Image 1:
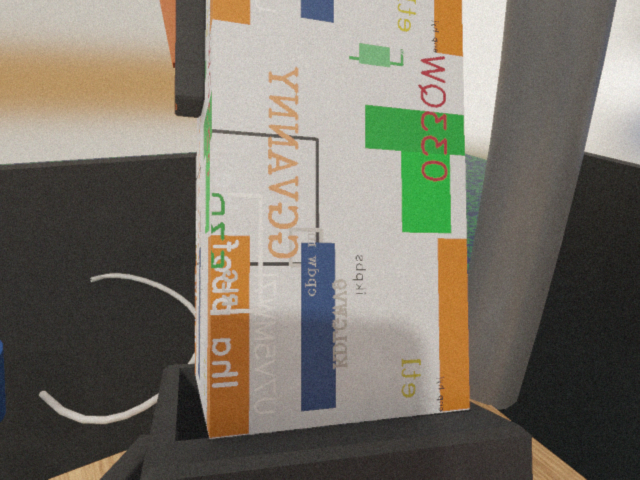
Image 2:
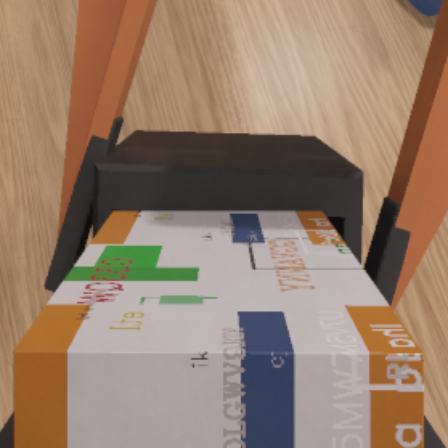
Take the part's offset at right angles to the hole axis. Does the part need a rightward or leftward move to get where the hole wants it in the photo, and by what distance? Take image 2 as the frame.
Rightward, 1 mm
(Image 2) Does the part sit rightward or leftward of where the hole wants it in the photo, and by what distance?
Leftward, 1 mm
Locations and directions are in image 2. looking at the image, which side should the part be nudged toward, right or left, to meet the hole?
right
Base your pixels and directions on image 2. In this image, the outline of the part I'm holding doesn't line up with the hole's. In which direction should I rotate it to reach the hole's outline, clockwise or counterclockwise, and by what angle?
Clockwise, 1.8°.
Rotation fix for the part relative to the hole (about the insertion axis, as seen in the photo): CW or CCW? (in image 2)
CW
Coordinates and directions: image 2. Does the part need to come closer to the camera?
No.
